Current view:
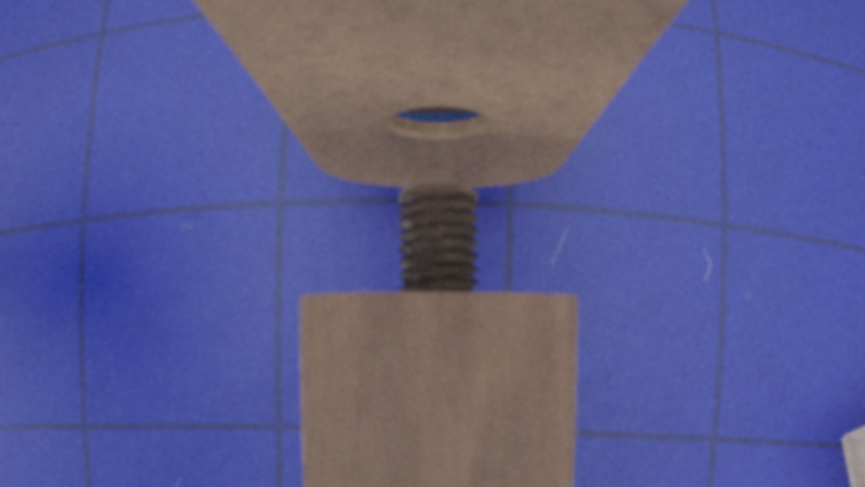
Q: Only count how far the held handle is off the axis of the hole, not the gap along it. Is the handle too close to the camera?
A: No.
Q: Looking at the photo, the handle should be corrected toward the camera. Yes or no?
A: Yes
